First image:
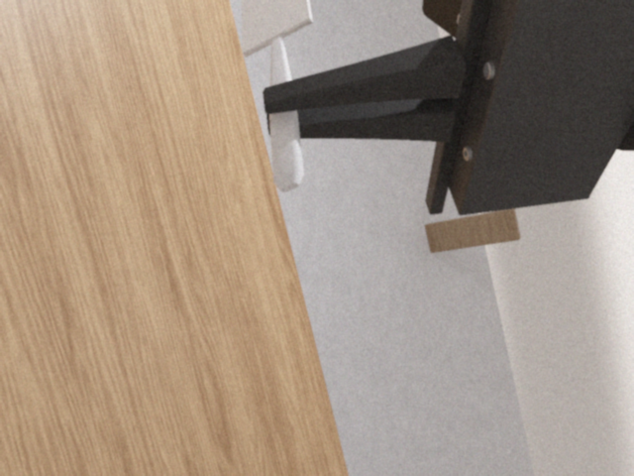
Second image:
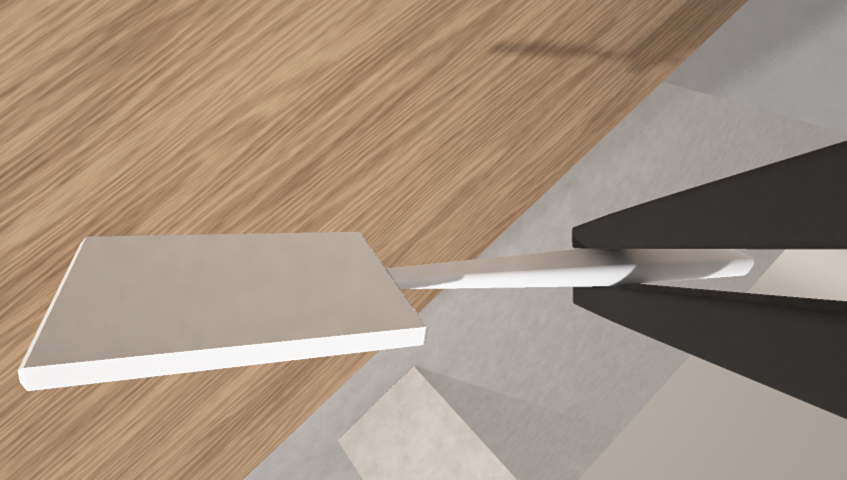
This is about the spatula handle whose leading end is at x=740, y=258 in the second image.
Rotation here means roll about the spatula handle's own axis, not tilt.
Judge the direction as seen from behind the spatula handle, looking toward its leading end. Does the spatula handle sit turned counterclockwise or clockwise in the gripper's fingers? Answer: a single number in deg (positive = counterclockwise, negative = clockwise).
-24
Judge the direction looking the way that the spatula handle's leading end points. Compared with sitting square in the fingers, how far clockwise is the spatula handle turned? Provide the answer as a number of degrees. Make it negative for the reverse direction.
+24
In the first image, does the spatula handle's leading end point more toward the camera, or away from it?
toward
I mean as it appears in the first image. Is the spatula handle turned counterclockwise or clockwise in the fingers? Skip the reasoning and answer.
counterclockwise
